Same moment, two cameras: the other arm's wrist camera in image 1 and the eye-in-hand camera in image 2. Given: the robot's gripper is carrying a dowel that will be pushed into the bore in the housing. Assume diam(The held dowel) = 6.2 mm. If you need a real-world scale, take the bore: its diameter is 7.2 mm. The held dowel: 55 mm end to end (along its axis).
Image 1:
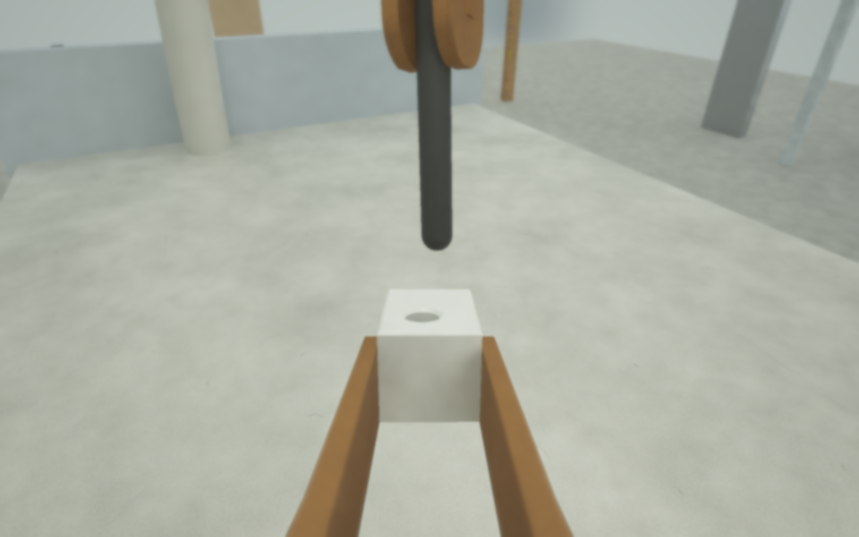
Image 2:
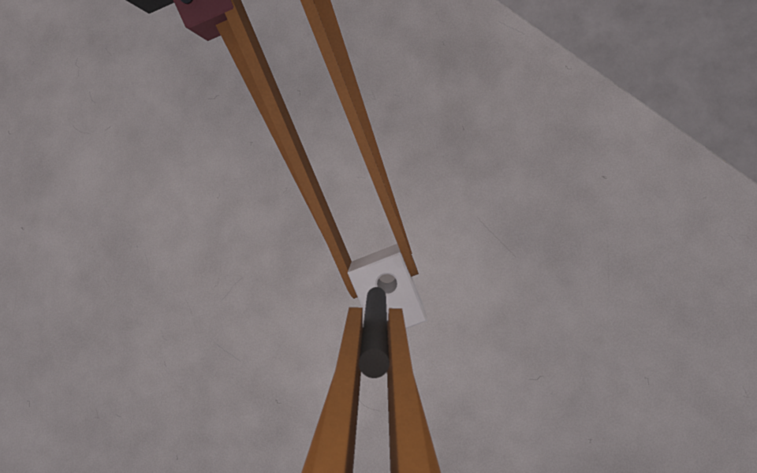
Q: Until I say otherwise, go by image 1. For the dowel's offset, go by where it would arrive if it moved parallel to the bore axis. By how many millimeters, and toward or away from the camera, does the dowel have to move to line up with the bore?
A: 1.8 mm away from the camera.
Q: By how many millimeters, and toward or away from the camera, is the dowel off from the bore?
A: 1.8 mm toward the camera.
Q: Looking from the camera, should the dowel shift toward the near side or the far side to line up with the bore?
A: Far side
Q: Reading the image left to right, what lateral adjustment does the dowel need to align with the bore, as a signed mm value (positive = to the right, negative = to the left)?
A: -3.0 mm
